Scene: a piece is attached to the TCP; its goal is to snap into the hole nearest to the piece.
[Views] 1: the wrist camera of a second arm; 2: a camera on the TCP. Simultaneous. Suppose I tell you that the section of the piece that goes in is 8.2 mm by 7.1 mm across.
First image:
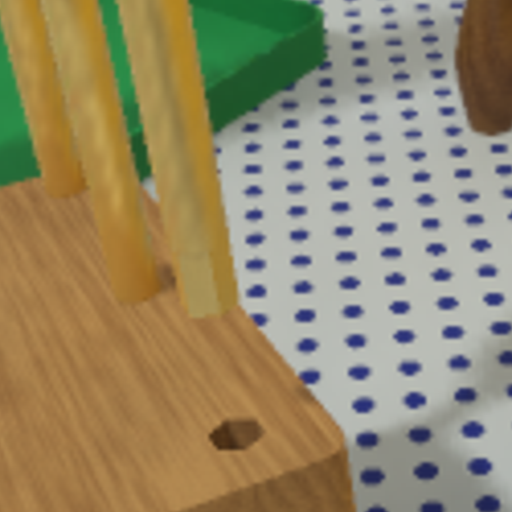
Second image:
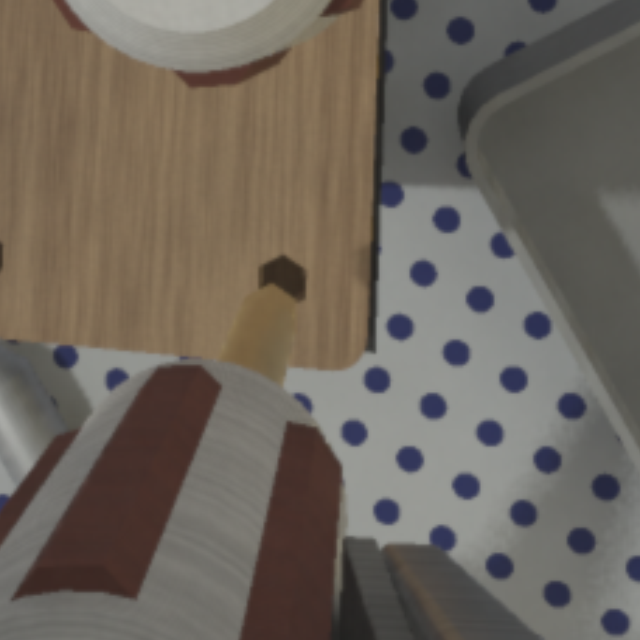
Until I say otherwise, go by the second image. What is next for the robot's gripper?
It's lined up and straight, so slide it straight in.
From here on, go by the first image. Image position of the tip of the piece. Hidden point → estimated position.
(211, 306)
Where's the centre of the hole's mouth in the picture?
(236, 433)
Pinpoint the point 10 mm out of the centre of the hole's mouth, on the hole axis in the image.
(224, 374)
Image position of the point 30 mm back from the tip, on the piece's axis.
(170, 91)
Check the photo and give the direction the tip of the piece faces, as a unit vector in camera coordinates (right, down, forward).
[0.09, 0.82, 0.57]
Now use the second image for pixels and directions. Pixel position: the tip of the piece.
(270, 312)
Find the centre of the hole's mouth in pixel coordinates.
(282, 282)
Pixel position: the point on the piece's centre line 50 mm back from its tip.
(232, 422)
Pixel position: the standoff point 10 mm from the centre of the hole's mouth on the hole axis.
(277, 295)
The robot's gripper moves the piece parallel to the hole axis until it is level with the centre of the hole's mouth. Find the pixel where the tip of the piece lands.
(282, 282)
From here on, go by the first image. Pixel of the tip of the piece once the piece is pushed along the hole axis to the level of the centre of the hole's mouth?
(236, 434)
